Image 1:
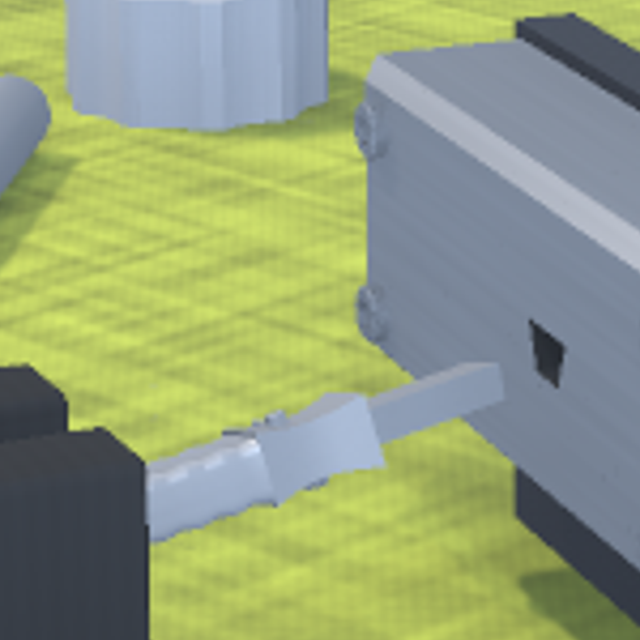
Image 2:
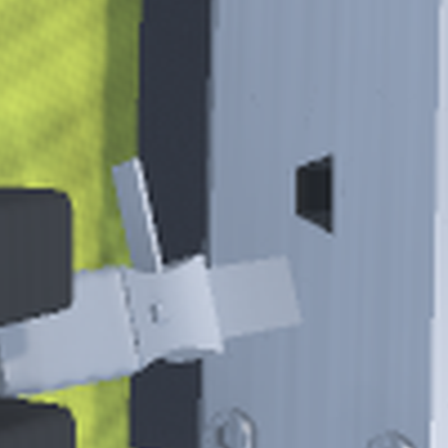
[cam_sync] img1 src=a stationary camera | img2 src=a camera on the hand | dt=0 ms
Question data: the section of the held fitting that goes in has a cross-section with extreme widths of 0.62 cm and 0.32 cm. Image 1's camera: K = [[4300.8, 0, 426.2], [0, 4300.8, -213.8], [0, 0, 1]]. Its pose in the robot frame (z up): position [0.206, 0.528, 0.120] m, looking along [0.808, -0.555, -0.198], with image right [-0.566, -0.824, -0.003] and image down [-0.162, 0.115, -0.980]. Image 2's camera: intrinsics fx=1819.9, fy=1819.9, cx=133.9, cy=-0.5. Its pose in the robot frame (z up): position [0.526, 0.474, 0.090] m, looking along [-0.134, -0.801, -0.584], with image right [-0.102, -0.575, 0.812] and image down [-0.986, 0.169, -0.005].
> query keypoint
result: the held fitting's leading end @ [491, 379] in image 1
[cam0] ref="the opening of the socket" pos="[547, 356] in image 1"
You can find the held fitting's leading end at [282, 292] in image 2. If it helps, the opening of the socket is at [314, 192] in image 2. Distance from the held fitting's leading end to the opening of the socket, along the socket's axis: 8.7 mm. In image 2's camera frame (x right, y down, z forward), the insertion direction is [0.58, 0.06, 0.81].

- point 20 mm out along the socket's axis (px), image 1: [321, 386]
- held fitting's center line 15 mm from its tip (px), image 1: [324, 440]
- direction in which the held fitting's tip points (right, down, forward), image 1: [0.89, -0.27, 0.37]
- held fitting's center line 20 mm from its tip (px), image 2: [123, 320]
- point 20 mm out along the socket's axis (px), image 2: [199, 198]
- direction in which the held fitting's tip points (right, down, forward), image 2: [0.73, -0.01, 0.69]
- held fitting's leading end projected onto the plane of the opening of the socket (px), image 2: [329, 286]
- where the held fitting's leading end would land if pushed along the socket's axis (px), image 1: [589, 366]

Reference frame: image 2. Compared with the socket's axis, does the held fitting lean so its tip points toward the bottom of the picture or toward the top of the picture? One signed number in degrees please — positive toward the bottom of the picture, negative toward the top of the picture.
-2

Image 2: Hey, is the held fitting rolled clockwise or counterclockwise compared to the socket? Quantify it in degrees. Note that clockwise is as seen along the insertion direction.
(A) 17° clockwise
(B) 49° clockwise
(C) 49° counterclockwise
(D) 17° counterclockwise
D

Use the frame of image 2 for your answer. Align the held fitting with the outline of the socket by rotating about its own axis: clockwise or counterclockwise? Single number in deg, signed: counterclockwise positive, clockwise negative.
-17

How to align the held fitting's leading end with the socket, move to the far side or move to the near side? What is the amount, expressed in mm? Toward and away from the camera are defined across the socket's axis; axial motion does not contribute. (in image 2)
1 mm to the far side

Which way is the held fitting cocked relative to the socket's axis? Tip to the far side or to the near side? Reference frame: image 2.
near side

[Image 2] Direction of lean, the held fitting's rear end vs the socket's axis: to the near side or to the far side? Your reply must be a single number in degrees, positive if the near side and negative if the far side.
-11

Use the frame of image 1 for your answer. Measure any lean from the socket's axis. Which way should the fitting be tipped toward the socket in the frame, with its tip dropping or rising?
dropping

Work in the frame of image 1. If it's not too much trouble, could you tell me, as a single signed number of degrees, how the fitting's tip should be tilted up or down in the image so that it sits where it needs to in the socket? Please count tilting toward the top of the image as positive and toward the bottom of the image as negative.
-11°
